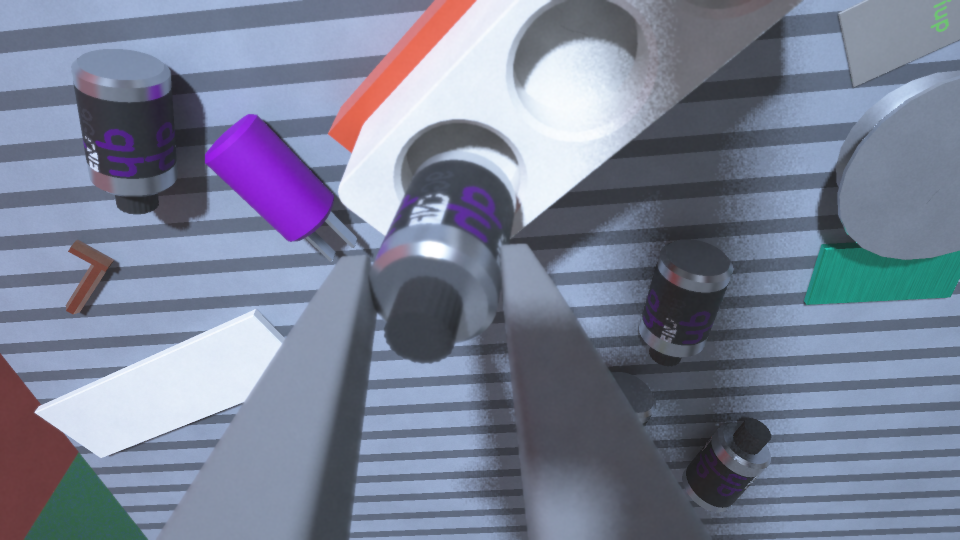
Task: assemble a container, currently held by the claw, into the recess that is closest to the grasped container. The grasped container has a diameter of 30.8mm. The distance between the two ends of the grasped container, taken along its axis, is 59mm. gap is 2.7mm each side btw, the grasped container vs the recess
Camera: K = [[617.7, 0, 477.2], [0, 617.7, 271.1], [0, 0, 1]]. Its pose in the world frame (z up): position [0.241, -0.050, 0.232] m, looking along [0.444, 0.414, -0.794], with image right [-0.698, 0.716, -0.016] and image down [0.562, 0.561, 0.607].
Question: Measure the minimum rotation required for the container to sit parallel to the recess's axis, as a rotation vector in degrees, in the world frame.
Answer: [-5, -6, 0]
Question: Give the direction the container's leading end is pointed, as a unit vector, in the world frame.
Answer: [-0.10, 0.08, -0.99]
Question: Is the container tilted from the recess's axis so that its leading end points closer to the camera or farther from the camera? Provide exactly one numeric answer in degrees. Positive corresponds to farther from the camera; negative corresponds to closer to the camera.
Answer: -1
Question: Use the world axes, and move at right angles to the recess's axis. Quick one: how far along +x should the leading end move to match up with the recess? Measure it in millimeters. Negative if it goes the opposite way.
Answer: 0.8
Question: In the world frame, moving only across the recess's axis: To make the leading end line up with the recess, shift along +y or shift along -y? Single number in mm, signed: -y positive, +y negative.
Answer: 0.9
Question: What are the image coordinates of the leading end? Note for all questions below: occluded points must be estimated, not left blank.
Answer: x=463, y=196
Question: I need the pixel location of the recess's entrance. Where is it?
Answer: x=460, y=182
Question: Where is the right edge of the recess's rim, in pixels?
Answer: x=520, y=187
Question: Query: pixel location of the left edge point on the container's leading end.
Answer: x=418, y=189
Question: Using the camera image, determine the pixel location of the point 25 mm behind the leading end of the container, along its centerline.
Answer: x=447, y=246
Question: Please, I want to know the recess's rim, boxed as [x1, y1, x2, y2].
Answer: [400, 126, 520, 232]
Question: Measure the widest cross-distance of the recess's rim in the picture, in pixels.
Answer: 121
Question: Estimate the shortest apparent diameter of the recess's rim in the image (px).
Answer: 106
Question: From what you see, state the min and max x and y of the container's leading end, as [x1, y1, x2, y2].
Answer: [418, 154, 509, 234]
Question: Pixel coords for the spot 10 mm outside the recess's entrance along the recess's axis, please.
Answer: x=459, y=199
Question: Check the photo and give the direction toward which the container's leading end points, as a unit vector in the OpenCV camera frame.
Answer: [0.14, -0.61, 0.78]
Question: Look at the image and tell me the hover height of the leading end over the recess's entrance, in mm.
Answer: 8.0
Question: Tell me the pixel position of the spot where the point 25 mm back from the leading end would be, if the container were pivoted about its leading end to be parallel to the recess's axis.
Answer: x=460, y=245
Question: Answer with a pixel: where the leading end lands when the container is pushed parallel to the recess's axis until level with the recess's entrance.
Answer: x=464, y=182
